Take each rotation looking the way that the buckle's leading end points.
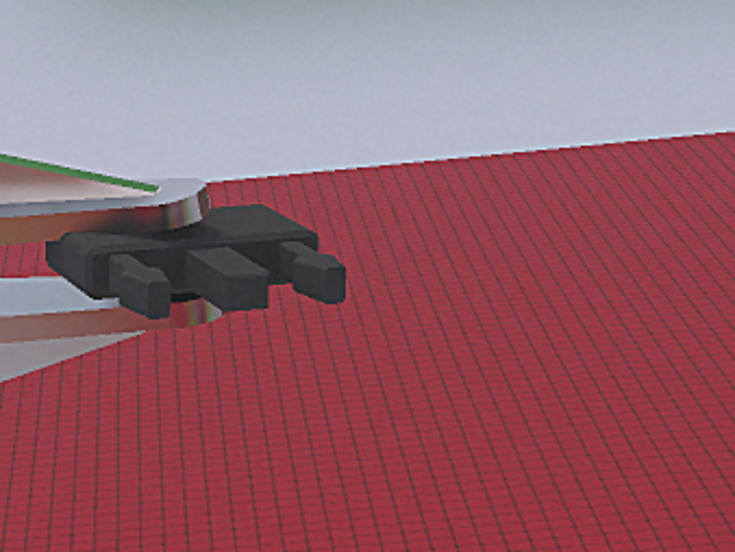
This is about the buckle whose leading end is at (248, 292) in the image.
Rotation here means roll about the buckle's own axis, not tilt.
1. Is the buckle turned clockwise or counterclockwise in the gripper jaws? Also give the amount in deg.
13 deg counterclockwise
